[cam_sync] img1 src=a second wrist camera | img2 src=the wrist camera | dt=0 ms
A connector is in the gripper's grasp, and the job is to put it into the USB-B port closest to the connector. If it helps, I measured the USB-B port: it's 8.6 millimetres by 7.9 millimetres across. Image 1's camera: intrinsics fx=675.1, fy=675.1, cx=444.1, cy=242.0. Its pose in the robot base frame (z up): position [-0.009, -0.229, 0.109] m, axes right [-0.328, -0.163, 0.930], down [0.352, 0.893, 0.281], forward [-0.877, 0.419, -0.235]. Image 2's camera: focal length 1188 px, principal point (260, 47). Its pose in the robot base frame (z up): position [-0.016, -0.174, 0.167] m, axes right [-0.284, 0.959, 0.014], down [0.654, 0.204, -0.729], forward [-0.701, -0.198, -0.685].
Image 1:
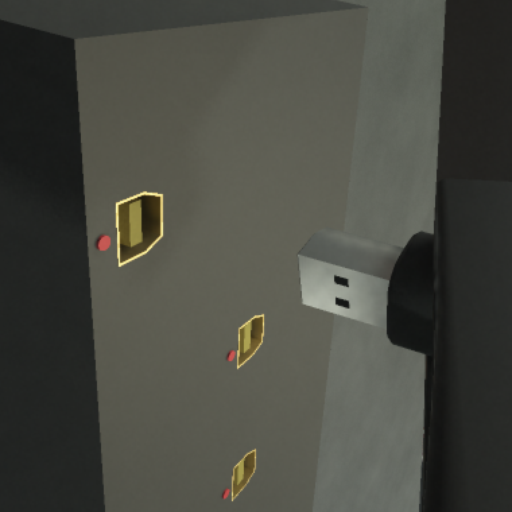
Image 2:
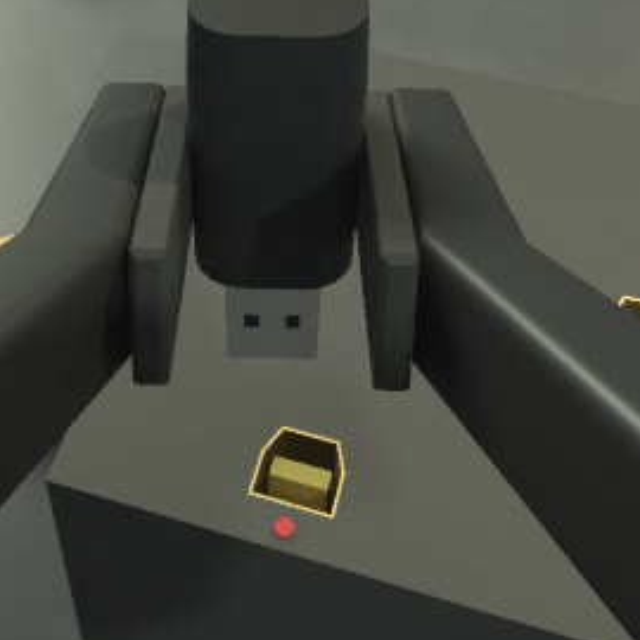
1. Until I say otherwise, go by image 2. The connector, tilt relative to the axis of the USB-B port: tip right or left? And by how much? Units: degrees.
right, 1 deg
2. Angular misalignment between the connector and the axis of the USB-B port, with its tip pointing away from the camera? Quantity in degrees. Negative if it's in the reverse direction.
-2
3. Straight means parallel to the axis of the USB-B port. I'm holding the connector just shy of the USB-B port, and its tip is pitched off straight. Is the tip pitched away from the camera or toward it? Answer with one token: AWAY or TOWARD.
TOWARD
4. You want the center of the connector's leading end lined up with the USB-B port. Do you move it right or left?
right
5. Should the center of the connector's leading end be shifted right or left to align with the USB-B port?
right
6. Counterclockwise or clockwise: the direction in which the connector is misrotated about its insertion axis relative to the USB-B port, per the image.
counterclockwise
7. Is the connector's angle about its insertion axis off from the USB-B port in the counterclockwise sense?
Yes.
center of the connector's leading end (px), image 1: (312, 260)
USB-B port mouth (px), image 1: (140, 225)
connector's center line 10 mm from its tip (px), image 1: (387, 282)
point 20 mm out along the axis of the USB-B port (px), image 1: (268, 267)
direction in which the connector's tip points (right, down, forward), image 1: [-0.94, -0.25, 0.21]
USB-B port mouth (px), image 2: (300, 469)
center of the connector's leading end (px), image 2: (272, 325)
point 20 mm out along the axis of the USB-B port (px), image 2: (308, 367)
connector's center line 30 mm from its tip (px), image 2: (276, 85)
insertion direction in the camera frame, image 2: [-0.01, 0.73, 0.68]
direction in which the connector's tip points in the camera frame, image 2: [-0.01, 0.75, 0.66]
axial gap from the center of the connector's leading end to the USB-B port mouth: 27 mm
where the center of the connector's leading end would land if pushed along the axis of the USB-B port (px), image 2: (267, 467)
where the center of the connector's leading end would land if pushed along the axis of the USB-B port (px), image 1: (135, 203)
